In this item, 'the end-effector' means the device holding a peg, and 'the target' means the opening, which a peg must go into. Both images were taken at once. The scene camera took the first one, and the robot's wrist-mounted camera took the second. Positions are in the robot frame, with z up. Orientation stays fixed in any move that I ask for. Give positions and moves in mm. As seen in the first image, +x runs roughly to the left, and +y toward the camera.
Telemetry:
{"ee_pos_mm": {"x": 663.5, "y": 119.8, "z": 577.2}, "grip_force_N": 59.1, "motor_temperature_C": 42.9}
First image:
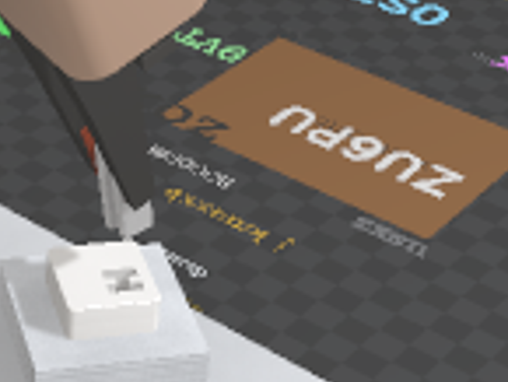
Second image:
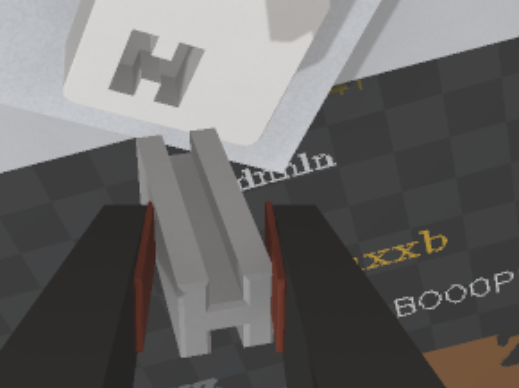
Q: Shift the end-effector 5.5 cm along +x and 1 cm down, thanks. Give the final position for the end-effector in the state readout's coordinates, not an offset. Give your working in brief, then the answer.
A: Now at {"x": 663.5, "y": 119.8, "z": 577.2}
Move by {"x": 55.0, "y": 0.0, "z": -10.0}
x: 663.5 + 55.0 = 718.5
y: 119.8 + 0.0 = 119.8
z: 577.2 - 10.0 = 567.2
=> {"x": 718.5, "y": 119.8, "z": 567.2}
